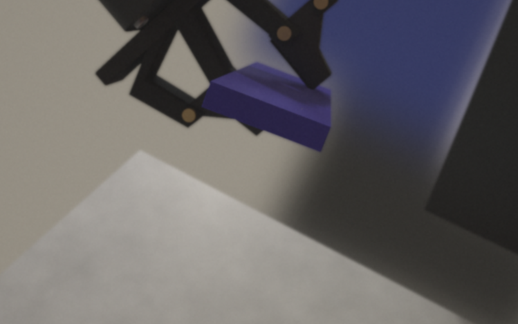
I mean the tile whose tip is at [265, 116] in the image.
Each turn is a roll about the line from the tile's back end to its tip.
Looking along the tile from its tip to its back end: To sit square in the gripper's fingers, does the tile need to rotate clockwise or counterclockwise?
clockwise

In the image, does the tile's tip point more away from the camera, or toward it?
toward

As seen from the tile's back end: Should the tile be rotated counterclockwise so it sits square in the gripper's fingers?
yes
